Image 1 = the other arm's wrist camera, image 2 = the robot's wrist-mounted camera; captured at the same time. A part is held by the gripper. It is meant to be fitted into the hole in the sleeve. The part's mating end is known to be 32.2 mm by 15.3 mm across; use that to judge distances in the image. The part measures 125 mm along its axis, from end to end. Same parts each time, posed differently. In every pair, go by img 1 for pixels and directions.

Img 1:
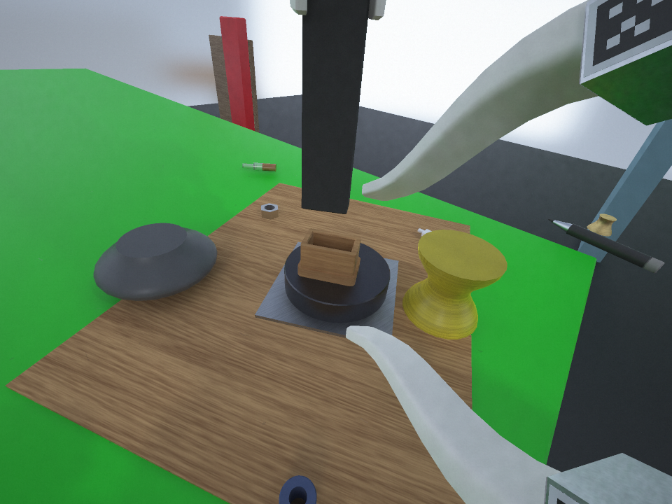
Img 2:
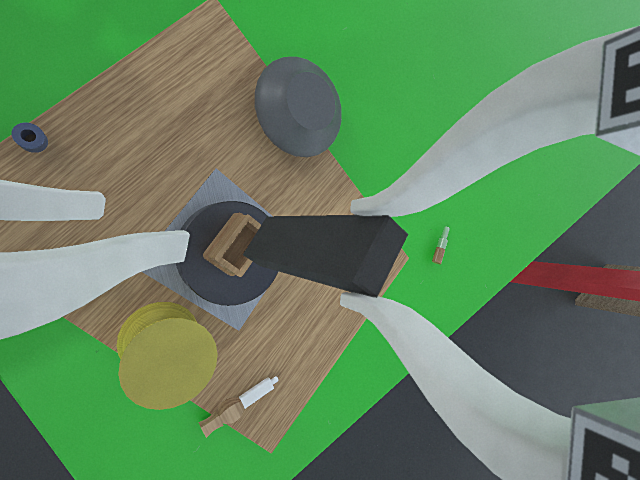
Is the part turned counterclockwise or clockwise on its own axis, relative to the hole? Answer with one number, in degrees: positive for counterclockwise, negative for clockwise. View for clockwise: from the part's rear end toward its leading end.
+4
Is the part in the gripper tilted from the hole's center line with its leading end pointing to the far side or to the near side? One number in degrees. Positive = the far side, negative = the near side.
-1
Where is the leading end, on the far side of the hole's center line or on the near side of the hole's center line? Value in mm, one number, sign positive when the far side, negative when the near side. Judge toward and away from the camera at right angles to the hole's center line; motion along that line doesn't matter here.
+1
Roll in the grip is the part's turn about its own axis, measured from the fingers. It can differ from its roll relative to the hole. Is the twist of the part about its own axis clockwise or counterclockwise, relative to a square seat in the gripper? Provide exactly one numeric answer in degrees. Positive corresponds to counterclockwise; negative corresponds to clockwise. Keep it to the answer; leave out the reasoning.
-26
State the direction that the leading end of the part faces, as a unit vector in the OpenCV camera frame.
[-0.07, 0.82, 0.57]

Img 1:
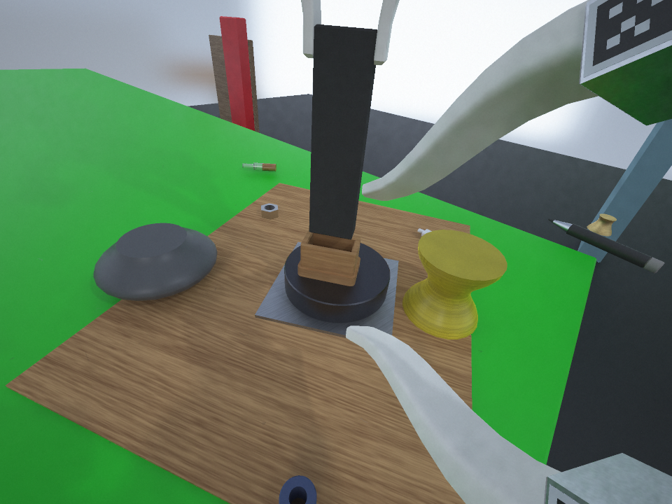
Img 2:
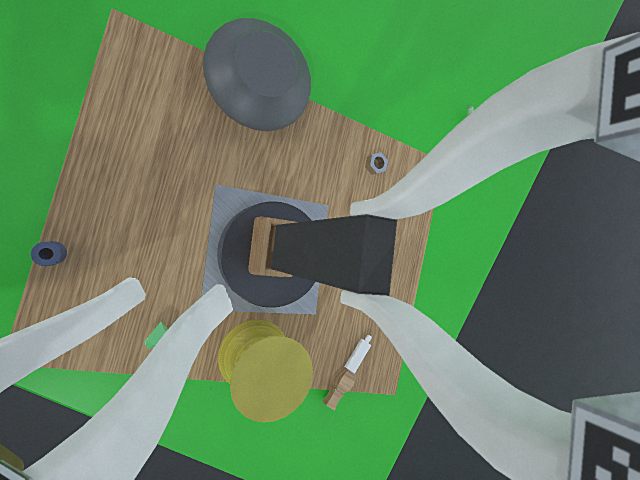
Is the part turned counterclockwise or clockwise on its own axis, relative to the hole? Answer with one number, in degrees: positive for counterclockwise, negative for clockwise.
0
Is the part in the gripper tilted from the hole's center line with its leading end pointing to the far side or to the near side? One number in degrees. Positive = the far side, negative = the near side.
0
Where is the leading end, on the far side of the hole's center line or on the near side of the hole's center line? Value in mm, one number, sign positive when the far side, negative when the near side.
0
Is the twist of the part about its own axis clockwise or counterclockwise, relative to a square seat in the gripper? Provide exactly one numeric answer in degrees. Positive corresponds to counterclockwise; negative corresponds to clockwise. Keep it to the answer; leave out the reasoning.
0
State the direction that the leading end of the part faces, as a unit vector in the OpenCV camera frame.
[-0.07, 0.81, 0.59]

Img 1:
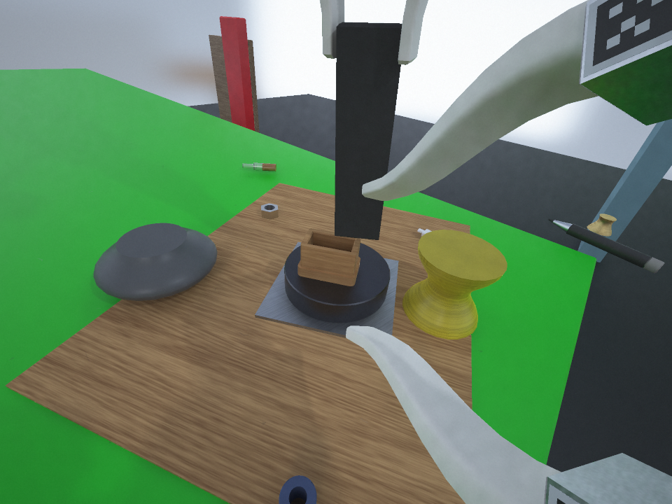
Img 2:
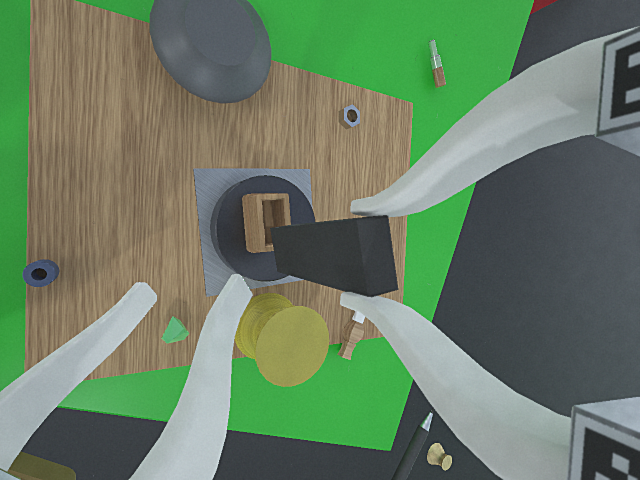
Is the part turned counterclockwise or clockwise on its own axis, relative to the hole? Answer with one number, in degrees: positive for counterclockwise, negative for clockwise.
+4
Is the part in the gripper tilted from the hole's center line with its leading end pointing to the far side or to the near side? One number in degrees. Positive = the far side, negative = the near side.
+4
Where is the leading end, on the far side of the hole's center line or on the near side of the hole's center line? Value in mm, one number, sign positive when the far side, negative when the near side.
-2
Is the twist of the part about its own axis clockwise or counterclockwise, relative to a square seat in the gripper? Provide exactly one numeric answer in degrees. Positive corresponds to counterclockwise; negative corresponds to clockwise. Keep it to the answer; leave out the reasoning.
+17
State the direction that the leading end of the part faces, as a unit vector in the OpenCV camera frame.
[-0.01, 0.77, 0.64]
